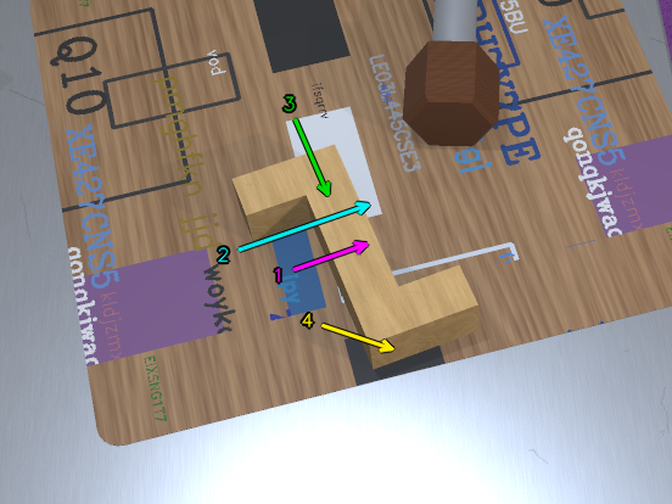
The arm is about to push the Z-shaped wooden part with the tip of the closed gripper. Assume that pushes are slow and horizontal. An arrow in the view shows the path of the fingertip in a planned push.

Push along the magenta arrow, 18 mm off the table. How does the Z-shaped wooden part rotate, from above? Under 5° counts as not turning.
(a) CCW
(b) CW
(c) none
c

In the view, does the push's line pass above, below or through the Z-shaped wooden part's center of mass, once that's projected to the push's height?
Through it

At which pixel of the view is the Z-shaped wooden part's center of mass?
(353, 254)

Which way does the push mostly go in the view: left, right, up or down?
right
